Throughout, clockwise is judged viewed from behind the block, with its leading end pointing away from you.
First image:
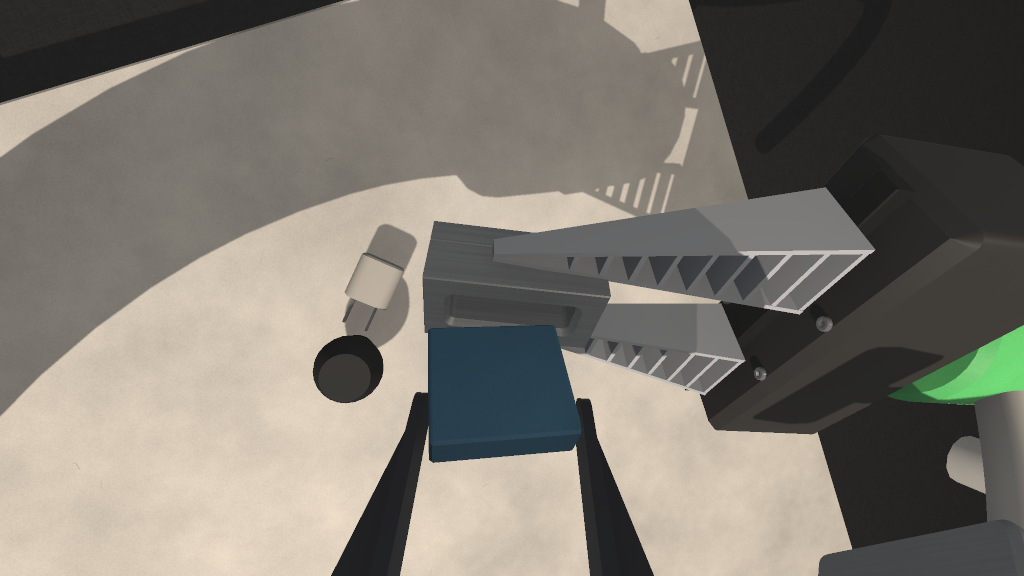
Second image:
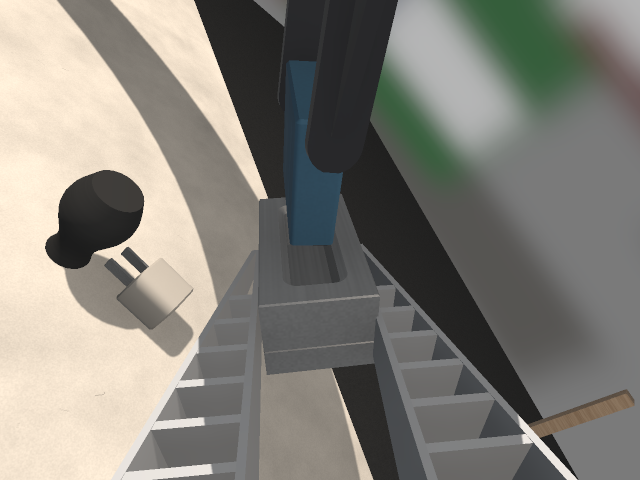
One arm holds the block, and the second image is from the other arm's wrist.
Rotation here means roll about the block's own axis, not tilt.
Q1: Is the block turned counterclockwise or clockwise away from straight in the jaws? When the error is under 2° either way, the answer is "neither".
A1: clockwise
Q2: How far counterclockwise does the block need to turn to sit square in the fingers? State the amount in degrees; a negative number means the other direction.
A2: 6
